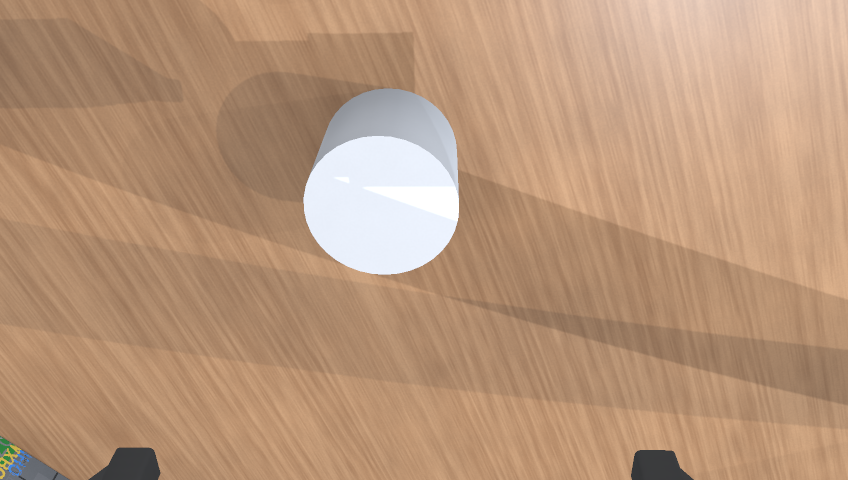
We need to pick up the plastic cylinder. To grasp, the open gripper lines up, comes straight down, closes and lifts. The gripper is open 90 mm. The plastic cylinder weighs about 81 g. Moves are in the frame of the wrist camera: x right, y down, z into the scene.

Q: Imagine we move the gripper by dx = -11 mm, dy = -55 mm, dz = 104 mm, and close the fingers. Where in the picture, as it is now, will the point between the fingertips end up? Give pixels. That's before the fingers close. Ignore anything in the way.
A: (374, 201)

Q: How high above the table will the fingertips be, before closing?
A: 39 mm

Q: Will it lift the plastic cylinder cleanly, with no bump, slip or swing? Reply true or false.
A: true

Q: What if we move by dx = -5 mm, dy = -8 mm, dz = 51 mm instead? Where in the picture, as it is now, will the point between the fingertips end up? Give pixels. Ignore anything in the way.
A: (382, 372)

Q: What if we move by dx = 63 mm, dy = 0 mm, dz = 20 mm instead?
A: (686, 433)
